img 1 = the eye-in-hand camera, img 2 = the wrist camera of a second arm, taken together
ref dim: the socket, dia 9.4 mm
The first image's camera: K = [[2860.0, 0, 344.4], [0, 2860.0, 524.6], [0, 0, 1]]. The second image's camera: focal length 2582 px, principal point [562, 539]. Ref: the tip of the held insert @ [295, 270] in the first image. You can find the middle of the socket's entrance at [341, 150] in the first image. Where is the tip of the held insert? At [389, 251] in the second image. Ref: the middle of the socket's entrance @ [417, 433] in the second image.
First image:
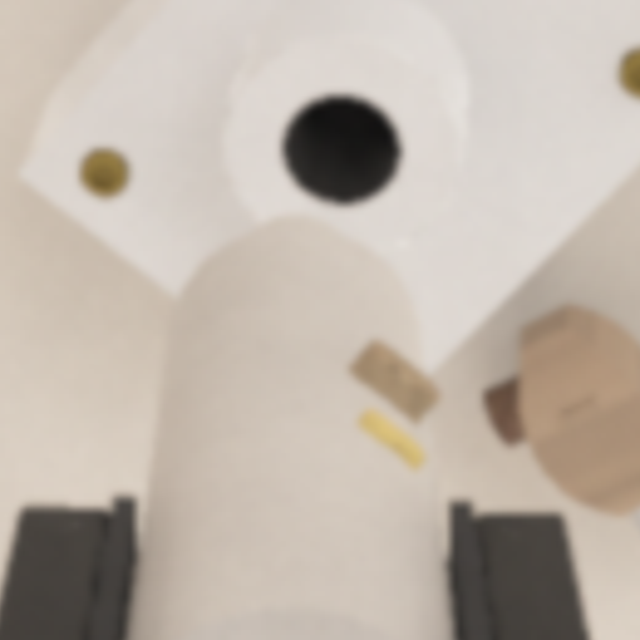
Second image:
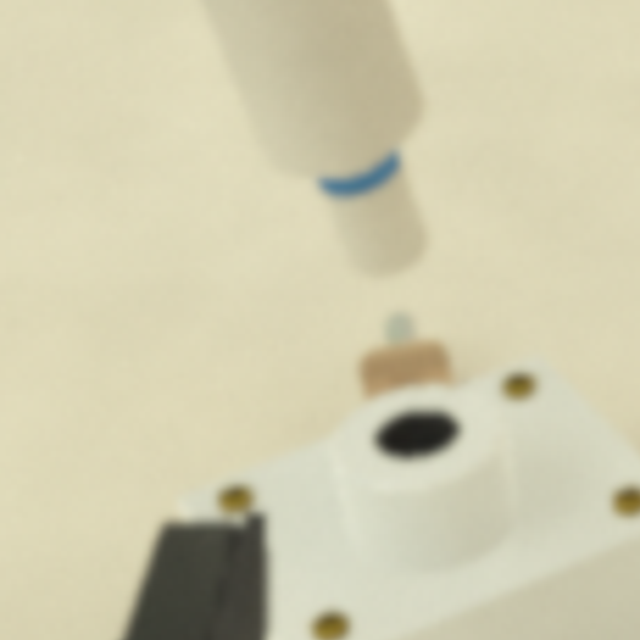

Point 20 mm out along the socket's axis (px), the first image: [322, 254]
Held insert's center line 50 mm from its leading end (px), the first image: [292, 542]
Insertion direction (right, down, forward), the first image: [0.07, -0.51, 0.86]
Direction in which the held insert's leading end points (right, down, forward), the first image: [-0.01, -0.40, 0.92]
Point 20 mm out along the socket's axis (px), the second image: [388, 284]
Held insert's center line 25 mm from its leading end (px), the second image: [316, 56]
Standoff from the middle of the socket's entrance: 25.1 mm
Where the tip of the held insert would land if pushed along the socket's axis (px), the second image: [426, 441]
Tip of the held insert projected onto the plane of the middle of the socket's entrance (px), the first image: [322, 137]

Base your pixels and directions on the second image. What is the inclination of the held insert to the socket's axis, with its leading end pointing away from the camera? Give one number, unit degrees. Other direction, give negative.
4

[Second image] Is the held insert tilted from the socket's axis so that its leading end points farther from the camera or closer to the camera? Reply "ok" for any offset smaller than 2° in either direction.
Farther

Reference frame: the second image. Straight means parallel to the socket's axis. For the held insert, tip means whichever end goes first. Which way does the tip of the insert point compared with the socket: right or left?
Right

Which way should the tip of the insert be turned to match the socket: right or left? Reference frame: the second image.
Left

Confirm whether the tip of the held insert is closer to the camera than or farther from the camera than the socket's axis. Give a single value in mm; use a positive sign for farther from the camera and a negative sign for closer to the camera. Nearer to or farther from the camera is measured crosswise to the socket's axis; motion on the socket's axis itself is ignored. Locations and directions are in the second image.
-1.7

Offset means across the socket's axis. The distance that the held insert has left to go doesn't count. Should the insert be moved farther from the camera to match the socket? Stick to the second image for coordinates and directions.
Yes

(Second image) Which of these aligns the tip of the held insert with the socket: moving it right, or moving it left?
Left

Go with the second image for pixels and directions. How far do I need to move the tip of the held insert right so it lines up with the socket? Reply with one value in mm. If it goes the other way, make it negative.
-0.8

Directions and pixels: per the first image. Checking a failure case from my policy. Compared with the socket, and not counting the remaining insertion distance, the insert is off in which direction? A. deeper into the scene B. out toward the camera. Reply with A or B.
B

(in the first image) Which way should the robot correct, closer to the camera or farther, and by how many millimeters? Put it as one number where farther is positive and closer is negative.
+0.8 mm
